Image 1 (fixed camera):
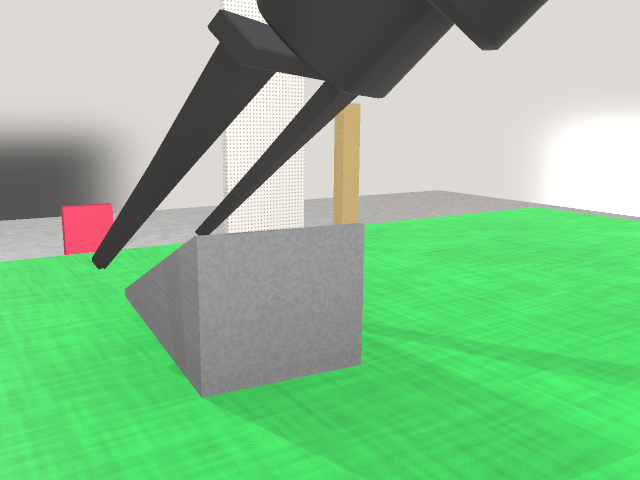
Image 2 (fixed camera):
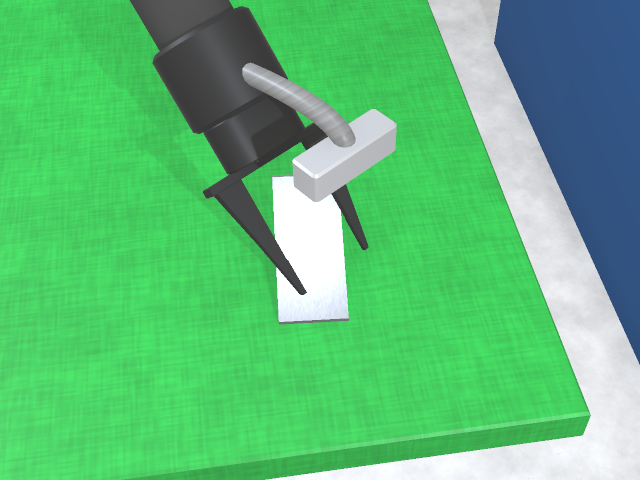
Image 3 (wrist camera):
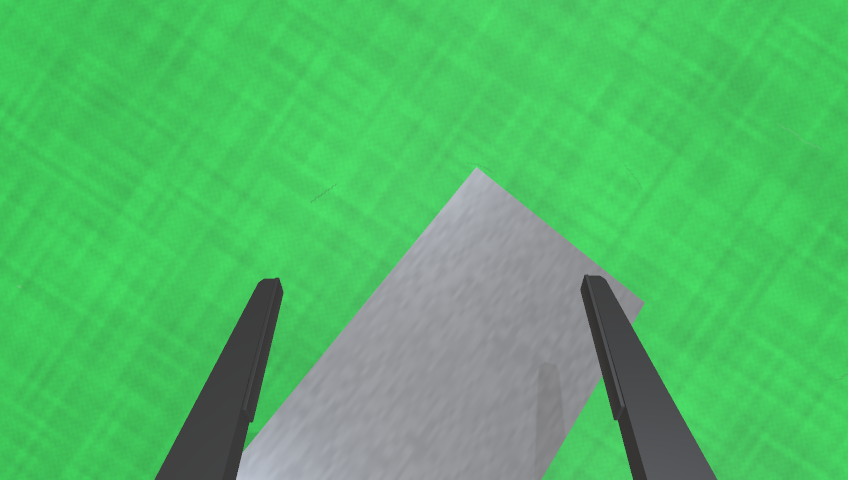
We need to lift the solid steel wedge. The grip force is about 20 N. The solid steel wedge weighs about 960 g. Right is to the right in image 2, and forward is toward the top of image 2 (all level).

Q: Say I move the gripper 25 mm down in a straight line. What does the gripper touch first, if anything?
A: The solid steel wedge
